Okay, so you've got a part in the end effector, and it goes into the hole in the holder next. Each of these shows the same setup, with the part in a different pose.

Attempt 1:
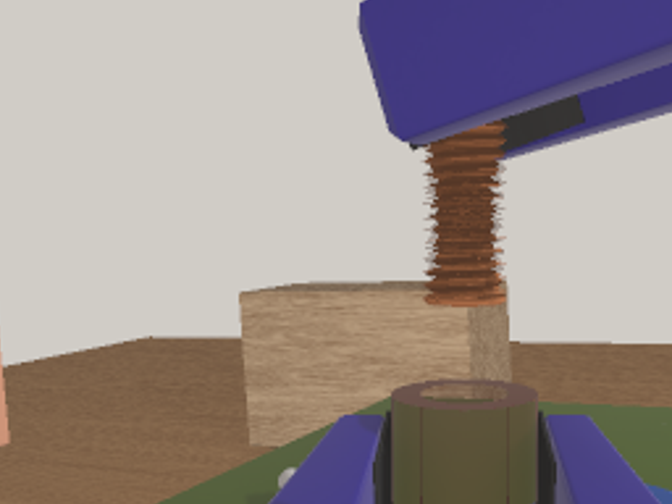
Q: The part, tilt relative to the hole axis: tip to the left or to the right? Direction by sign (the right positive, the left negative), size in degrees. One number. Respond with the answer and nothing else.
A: 0

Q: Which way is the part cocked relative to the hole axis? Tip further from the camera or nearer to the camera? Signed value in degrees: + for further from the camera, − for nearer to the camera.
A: 0

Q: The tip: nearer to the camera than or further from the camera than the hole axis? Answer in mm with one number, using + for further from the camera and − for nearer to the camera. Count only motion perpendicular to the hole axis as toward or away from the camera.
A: 0

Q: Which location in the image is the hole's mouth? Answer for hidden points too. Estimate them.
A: (464,393)

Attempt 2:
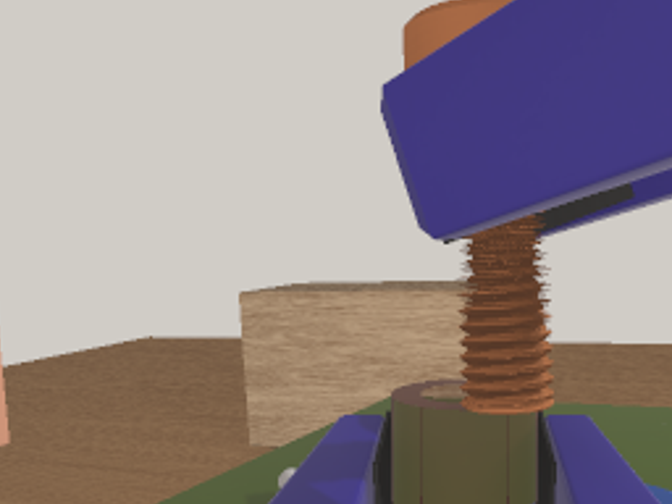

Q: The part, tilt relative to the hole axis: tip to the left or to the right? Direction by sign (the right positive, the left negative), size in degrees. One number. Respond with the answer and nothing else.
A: 2

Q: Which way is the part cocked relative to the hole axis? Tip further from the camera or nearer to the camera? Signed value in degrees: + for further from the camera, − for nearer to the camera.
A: -2

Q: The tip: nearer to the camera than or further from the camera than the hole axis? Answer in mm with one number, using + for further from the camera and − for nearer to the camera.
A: -14

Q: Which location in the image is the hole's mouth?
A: (464,393)

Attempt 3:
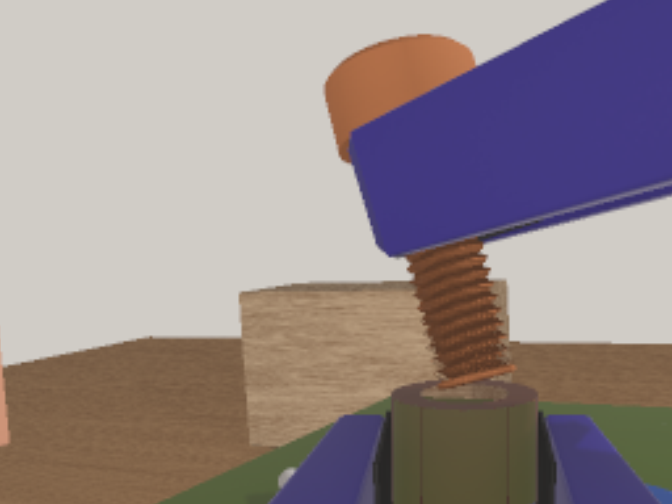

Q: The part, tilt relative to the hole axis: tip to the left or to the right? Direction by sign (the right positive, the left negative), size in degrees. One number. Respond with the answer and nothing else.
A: 14

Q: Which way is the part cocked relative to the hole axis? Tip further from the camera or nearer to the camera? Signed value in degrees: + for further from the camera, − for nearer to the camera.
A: -13

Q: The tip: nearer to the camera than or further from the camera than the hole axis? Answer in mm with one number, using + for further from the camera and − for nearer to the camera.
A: -1

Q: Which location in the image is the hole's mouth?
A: (464,393)

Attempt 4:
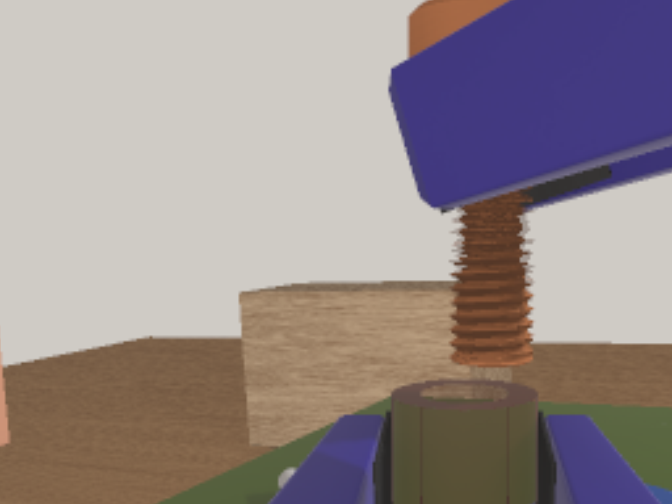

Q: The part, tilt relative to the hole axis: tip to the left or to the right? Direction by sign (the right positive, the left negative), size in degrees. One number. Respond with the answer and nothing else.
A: 0

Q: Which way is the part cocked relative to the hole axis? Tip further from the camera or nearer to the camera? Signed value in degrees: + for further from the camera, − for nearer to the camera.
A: 0

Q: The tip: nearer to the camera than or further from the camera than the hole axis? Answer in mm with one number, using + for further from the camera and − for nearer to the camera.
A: -1

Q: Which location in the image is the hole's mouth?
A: (464,393)

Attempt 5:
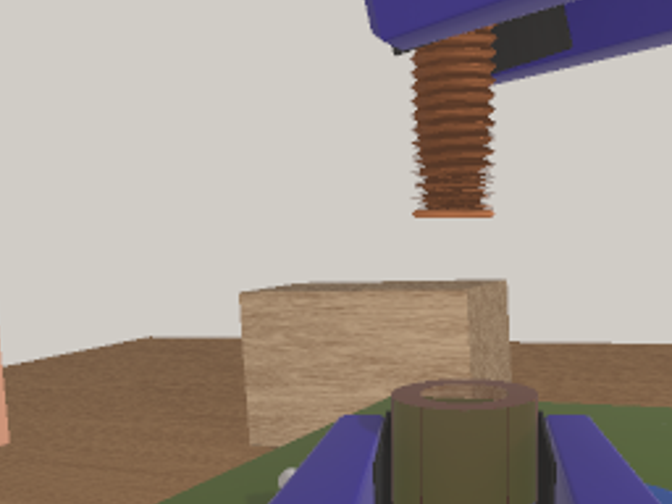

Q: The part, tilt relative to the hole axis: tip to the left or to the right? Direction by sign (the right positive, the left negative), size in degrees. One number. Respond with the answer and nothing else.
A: 0

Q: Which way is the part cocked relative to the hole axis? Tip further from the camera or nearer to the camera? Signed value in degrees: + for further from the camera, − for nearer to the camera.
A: 0

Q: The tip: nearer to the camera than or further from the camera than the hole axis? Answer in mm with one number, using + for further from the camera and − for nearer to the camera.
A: 0

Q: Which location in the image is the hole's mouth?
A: (464,393)
